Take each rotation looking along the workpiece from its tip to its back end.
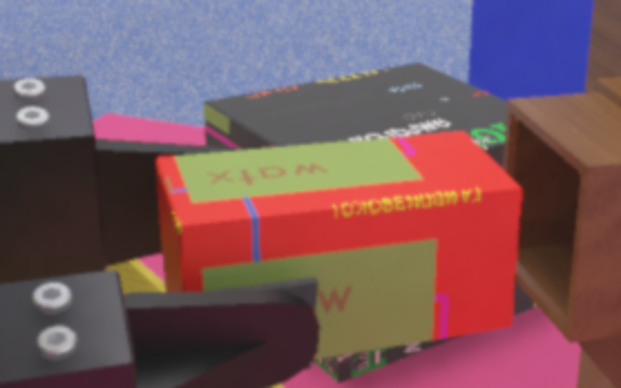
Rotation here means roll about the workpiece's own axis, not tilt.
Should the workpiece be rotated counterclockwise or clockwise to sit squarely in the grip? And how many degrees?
counterclockwise, 14°

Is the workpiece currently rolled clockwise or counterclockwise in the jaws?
clockwise
